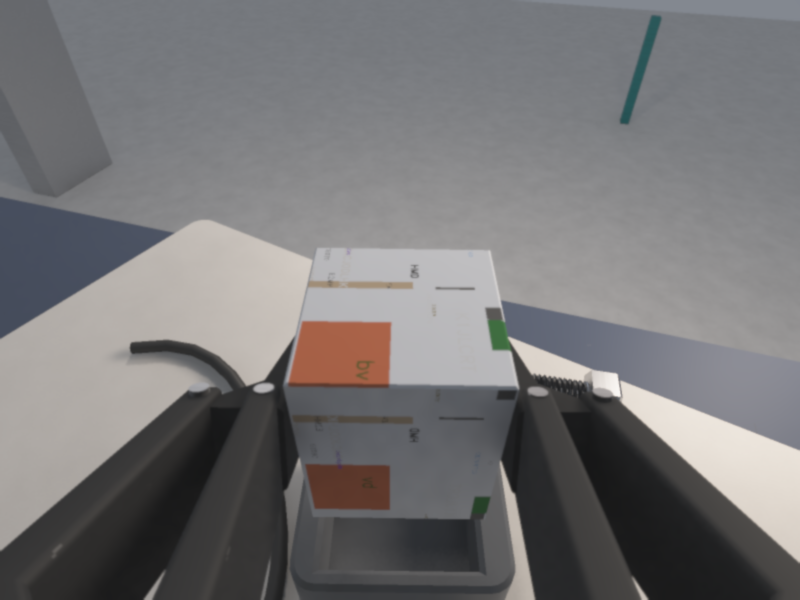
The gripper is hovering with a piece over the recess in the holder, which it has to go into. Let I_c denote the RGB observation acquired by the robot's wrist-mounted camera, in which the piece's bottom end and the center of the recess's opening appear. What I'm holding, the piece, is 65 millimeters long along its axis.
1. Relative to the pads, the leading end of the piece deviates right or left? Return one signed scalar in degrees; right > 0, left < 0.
0
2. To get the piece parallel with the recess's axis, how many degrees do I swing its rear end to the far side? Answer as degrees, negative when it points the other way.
0
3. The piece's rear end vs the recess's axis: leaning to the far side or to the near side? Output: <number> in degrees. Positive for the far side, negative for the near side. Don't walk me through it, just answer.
0
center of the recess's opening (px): (399, 491)
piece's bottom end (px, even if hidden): (399, 443)
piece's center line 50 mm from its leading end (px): (401, 345)
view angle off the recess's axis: 28°
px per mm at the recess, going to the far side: 2.4
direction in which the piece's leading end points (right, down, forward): [-0.01, 0.75, 0.66]
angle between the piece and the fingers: 66°
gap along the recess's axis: 34 mm
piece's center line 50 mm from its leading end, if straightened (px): (400, 345)
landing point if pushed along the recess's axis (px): (399, 491)
